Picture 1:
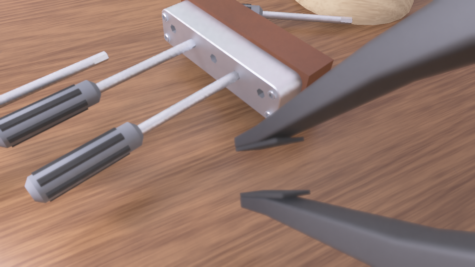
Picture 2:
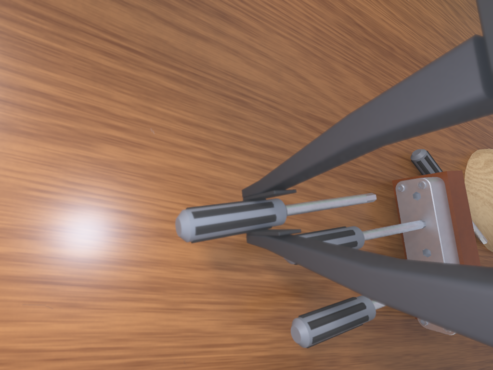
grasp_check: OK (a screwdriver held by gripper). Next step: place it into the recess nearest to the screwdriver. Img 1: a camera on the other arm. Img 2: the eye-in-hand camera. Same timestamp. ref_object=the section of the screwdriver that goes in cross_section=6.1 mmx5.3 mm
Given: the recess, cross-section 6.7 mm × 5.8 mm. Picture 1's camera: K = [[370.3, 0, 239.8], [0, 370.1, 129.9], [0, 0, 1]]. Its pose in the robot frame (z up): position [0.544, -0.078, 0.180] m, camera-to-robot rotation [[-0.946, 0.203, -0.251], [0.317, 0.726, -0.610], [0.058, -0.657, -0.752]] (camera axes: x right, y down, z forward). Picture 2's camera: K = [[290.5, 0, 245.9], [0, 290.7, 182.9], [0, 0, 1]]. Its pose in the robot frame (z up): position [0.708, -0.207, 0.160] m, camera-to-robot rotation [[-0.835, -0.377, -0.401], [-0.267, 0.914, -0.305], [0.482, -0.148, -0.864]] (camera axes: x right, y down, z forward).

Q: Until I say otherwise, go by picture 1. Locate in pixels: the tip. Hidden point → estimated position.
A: (106,55)
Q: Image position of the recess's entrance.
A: (173,28)
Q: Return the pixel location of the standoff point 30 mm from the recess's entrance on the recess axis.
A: (136,45)
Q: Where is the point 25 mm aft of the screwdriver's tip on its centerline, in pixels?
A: (69,71)
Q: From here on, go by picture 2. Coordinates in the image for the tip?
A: (373,197)
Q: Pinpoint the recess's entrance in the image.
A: (416,196)
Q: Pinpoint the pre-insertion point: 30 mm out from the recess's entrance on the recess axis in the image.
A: (392,199)
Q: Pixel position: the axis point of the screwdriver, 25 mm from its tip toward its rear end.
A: (348,201)
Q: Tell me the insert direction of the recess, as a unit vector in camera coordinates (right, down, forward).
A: [0.87, -0.05, 0.49]
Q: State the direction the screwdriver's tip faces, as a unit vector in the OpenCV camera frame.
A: [0.85, -0.07, 0.52]
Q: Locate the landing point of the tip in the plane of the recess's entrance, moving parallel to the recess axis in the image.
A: (416,192)
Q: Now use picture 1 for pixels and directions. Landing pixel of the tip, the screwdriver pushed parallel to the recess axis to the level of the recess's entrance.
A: (171,27)
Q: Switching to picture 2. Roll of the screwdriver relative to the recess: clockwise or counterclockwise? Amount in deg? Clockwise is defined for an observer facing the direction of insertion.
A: Can't tell exactly from this view: probably between 26° clockwise and 4° counterclockwise. A closer look or another angle would help.
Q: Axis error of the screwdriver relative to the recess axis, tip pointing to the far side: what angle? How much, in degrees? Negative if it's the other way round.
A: 1
